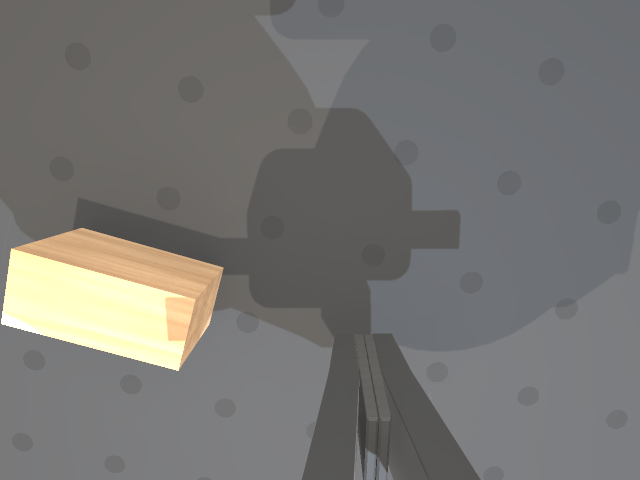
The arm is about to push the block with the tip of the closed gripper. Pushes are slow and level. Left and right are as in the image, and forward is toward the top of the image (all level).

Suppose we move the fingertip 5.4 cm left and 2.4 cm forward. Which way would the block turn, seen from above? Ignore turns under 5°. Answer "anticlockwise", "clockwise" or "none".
anticlockwise
